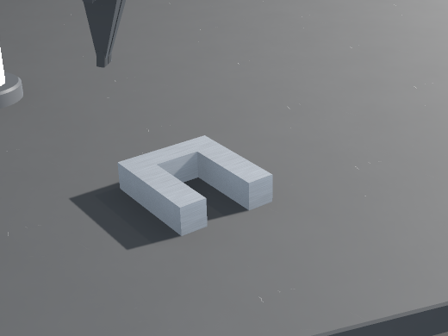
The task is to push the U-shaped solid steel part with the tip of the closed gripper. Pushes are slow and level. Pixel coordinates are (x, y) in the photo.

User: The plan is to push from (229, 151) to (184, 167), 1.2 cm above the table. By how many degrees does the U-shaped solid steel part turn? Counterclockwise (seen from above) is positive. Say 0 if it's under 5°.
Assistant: 19
